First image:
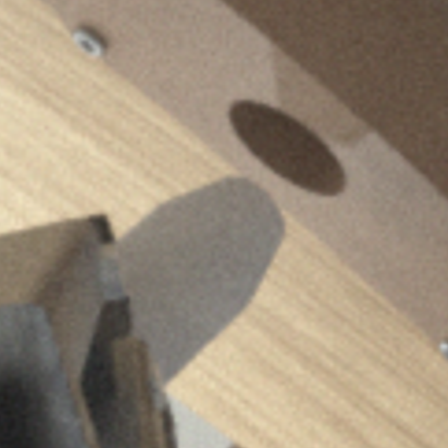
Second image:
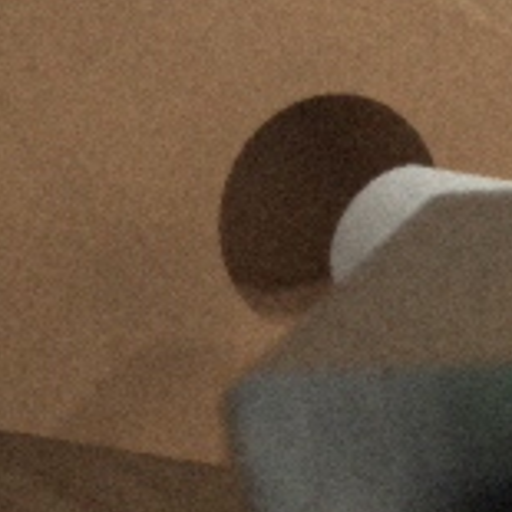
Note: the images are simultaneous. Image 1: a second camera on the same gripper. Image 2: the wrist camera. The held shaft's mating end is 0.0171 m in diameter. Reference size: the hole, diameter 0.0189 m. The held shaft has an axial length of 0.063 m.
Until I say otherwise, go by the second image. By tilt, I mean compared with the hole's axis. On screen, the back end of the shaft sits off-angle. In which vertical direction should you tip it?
Up
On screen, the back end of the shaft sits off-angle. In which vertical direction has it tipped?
Down
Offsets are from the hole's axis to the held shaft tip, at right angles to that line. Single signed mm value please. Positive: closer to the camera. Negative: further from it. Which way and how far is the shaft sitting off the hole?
1
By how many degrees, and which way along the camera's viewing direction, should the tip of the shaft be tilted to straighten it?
12° away from the camera
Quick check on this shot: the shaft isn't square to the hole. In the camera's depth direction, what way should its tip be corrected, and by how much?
Away from the camera, 12°
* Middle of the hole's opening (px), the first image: (286, 149)
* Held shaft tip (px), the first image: (251, 210)
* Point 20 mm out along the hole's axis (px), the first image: (201, 264)
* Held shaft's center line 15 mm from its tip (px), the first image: (176, 279)
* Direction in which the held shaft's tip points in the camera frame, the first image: [0.70, -0.65, 0.30]
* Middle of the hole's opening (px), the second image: (335, 218)
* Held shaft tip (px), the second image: (395, 237)
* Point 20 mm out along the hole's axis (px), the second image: (489, 272)
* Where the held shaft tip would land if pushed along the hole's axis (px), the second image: (323, 212)
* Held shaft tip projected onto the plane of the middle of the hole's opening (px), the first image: (292, 154)
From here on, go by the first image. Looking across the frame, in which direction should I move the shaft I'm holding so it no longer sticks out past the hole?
To the left.
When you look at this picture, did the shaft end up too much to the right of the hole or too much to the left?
right
